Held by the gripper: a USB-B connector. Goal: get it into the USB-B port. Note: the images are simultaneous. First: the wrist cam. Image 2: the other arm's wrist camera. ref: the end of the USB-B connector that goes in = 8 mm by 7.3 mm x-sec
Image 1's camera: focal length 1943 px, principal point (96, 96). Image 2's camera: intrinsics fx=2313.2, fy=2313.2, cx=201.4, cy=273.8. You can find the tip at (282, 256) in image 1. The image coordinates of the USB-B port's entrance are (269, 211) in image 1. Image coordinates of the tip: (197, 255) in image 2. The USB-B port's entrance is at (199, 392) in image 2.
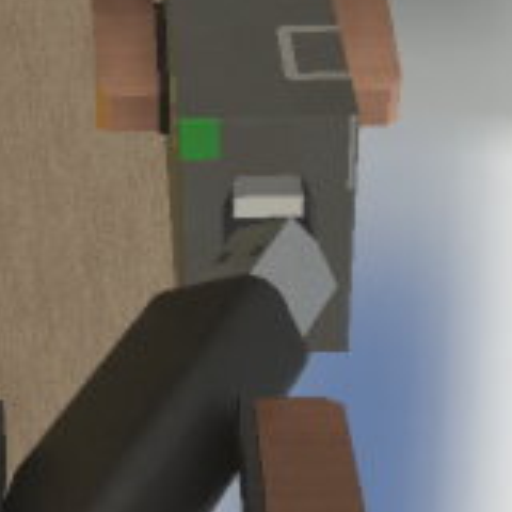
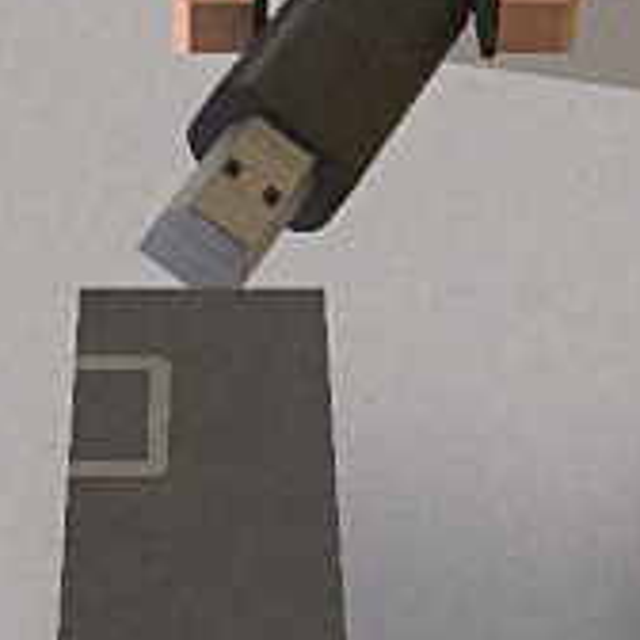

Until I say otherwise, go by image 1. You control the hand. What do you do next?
Tilt the USB-B connector's tail end 26 degrees to the right and 5 degrees away from the viewer, pivoting on its tip. Twist it 27 degrees clockwise, as seen from its tail end. Shift the USB-B connector 0.5 mm to the left and 2.8 mm away from the viewer. Then push it straight in.
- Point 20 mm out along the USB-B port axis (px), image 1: (288, 340)
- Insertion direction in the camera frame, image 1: [0.00, -0.49, 0.87]
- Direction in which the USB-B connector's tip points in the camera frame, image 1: [0.44, -0.44, 0.79]
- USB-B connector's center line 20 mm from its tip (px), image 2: (309, 105)
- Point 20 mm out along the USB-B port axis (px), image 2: (199, 213)
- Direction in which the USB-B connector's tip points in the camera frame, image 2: [-0.44, 0.60, -0.67]
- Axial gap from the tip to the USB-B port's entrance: 11.6 mm
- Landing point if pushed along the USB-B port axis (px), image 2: (197, 363)
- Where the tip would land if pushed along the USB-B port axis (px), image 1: (271, 185)
